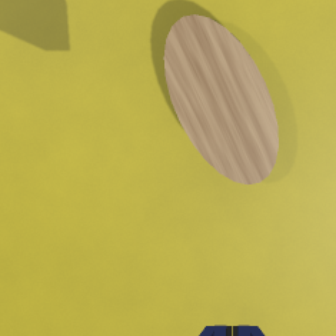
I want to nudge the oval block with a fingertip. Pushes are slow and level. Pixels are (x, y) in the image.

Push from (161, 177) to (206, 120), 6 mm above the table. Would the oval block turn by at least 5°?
No.
